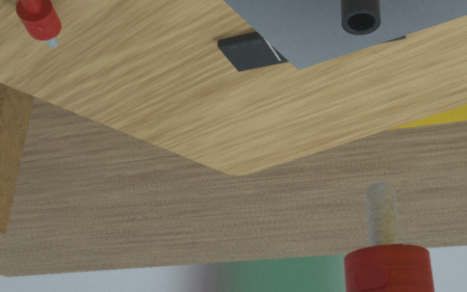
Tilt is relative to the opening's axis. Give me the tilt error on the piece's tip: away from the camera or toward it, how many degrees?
Away from the camera, 3°
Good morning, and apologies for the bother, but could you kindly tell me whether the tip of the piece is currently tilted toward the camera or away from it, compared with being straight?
Away
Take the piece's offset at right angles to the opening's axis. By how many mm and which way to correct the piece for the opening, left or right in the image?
2.3 mm left
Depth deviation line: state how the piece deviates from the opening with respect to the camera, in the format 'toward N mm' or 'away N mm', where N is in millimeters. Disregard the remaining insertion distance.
away 1.9 mm
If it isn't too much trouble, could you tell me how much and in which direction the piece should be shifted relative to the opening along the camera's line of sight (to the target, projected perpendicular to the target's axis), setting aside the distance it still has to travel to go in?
1.9 mm toward the camera
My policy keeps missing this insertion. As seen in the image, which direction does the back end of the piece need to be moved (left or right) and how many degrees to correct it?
Left, 2 degrees
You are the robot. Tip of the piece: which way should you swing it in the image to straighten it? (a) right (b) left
a
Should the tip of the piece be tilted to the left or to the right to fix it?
The tip should be tilted to the right.
